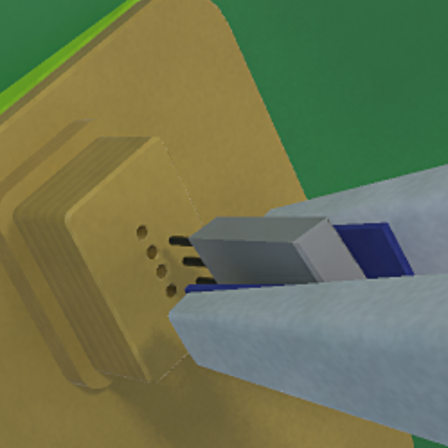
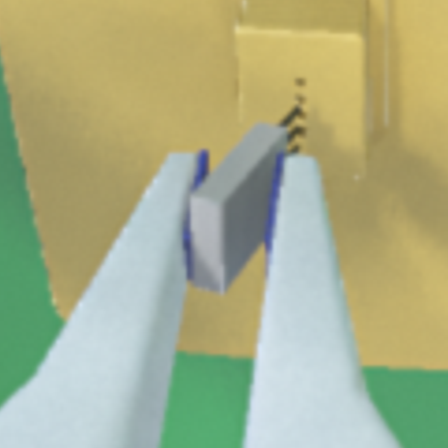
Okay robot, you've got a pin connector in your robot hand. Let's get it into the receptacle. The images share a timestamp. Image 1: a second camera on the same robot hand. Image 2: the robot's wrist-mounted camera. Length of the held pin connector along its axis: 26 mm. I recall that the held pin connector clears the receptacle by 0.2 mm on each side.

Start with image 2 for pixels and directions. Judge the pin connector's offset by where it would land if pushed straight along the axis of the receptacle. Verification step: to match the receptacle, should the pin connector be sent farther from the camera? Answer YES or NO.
NO
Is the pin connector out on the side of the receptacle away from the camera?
Yes
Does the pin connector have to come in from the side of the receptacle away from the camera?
Yes
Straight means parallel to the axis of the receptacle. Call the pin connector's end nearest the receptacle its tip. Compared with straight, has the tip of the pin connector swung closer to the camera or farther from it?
farther
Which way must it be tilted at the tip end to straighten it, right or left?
left
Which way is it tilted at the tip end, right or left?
right
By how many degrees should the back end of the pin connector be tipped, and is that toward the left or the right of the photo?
16°, toward the right.
